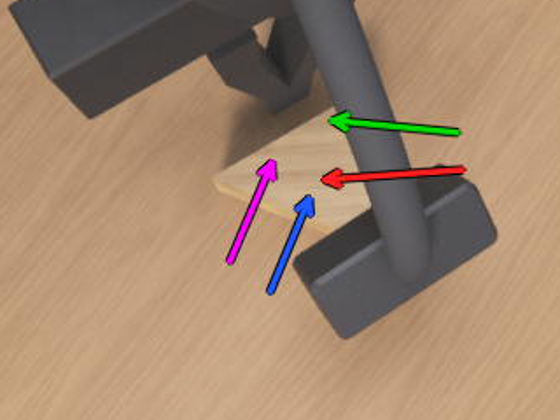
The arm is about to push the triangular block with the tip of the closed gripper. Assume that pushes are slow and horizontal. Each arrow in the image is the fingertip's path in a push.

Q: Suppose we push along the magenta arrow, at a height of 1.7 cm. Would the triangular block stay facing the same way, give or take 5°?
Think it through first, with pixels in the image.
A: The push goes from (229, 261) to (271, 163).
In the image, it goes mostly up.
The center of mass is at (317, 176).
The push's line passes left of the center of mass.
Pushing up, left of the center of mass, turns it clockwise.
Answer: No
